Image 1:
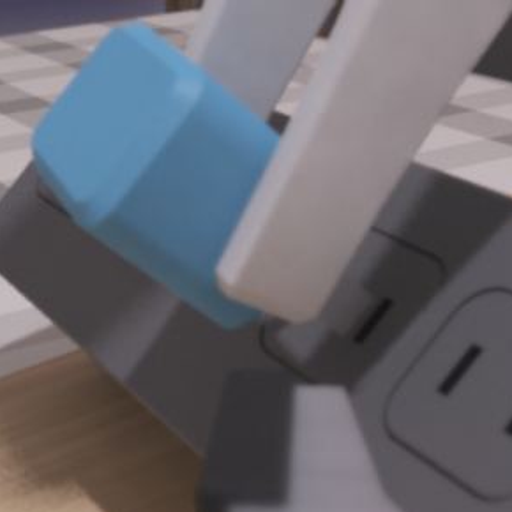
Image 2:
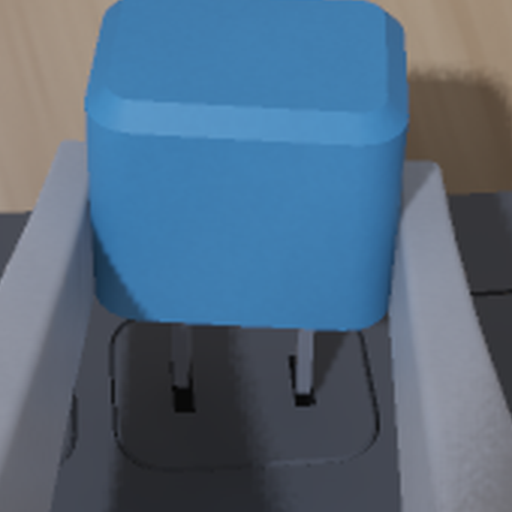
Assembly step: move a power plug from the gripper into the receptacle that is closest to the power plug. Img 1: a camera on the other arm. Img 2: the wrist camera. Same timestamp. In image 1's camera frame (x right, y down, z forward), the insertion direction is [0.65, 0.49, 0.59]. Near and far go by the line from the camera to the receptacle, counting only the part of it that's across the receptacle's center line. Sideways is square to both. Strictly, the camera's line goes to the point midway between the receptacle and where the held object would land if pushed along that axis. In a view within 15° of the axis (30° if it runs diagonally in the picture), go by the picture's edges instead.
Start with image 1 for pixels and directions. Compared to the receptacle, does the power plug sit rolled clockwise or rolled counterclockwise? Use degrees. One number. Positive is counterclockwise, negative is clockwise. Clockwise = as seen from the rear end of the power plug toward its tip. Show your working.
Across its tip, its midline runs from (321, 314) to (352, 277)
Matched to the receptacle, that would run from (322, 315) to (350, 276)
So it's rolled about 8° clockwise
=> -8
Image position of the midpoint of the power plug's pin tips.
(336, 296)
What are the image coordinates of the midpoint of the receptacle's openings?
(347, 306)
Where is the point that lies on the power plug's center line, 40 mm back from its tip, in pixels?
(109, 118)
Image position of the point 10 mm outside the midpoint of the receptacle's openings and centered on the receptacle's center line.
(300, 263)
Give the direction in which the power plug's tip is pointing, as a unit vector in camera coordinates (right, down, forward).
[0.68, 0.44, 0.59]
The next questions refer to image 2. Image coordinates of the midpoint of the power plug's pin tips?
(243, 370)
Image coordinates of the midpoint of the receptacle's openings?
(242, 383)
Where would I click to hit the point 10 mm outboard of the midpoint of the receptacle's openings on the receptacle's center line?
(243, 322)
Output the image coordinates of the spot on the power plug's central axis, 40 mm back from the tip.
(250, 61)
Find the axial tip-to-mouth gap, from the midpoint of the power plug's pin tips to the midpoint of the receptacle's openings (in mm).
2.4 mm
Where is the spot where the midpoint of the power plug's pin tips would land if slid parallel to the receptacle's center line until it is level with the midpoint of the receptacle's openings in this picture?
(242, 384)
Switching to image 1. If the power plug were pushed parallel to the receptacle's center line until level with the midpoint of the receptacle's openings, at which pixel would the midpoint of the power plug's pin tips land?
(347, 305)
